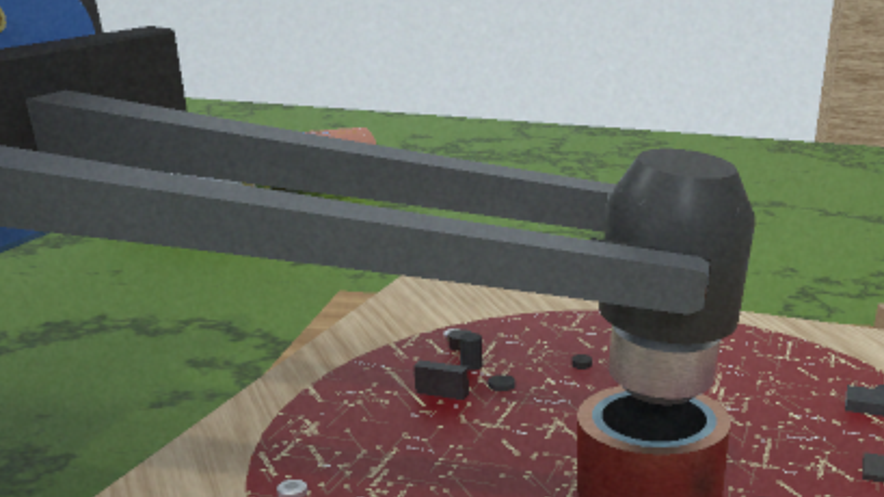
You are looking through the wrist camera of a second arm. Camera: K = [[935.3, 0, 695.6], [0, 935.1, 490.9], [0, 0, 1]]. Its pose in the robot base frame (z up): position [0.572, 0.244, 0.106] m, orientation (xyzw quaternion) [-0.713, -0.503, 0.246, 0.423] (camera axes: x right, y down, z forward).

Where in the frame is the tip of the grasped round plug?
[659, 386]
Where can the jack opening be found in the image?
[654, 416]
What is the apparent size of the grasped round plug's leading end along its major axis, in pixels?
74 px
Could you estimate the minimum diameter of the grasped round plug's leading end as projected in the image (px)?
34 px
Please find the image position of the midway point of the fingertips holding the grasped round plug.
[715, 253]
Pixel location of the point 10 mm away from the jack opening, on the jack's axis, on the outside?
[657, 365]
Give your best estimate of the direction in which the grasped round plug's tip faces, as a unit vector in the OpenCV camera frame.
[-0.13, 0.82, 0.56]
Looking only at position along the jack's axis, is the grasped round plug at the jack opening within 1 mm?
No
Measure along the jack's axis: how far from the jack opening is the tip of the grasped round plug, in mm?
5.7 mm
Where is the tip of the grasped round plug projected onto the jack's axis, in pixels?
[656, 387]
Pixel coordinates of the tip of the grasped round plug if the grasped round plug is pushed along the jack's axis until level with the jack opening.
[657, 415]
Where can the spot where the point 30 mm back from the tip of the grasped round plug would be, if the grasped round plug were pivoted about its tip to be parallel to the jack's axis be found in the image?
[670, 215]
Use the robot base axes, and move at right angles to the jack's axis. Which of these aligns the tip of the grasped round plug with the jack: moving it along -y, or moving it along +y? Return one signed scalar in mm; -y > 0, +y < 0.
0.8
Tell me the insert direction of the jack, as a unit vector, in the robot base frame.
[0.00, 0.00, -1.00]
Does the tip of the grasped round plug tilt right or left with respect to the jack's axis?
Left
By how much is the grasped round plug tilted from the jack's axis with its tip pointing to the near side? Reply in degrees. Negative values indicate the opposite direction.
-2
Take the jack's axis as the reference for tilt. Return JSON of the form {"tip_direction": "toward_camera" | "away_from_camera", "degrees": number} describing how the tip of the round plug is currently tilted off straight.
{"tip_direction": "away_from_camera", "degrees": 2}
